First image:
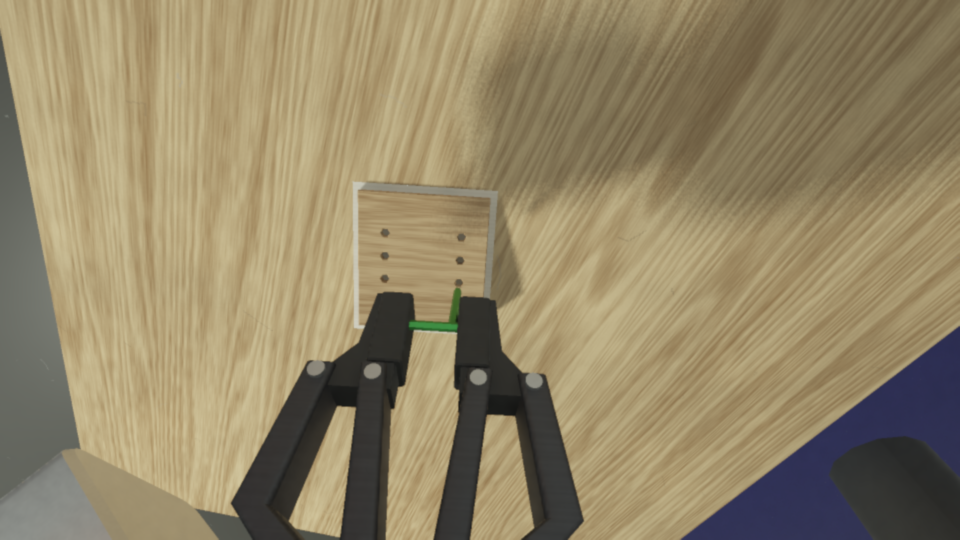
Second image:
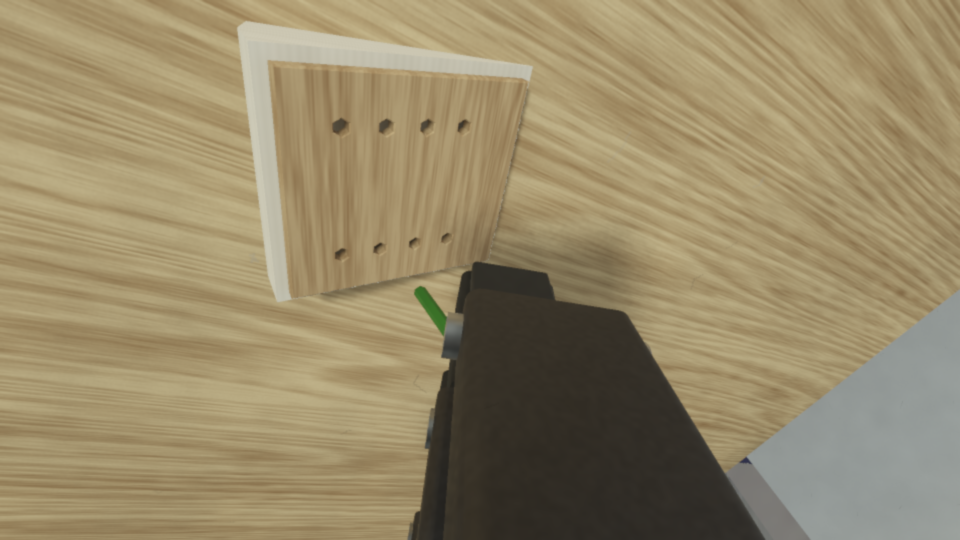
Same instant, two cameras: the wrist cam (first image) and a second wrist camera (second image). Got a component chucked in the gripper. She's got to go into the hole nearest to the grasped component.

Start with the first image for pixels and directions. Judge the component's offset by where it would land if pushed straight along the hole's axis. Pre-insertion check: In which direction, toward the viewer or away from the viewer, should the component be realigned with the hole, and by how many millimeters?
Away from the viewer, 2 mm
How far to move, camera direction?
2 mm away from the camera.
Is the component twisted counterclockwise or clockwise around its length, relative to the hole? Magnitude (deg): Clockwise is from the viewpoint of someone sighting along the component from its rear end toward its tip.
0.1 degrees clockwise
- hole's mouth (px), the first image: x=459, y=283
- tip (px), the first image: x=457, y=290
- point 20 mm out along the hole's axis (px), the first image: x=456, y=297
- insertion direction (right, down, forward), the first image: [-0.01, -0.26, 0.97]
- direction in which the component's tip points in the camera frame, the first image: [-0.01, -0.26, 0.97]
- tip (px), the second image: x=419, y=290
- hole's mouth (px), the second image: x=380, y=249
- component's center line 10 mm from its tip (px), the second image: x=438, y=316
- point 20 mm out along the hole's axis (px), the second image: x=411, y=294
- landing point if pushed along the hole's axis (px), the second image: x=389, y=248
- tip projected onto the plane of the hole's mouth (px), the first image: x=459, y=277
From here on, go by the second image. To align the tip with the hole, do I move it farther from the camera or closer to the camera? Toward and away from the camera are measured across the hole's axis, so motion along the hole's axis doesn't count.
closer
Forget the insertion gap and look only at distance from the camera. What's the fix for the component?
Move it toward the camera.
